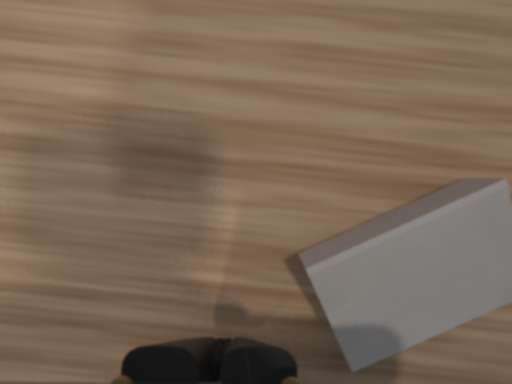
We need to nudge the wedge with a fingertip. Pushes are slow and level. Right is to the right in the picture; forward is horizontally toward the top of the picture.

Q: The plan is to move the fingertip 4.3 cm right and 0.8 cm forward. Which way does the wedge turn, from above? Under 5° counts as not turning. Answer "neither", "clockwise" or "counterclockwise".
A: counterclockwise

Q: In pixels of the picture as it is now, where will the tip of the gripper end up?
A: (364, 322)

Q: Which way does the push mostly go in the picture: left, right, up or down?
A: right

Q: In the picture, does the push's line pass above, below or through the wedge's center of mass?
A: Below it

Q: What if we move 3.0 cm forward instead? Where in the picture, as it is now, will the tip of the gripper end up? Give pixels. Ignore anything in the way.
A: (223, 249)
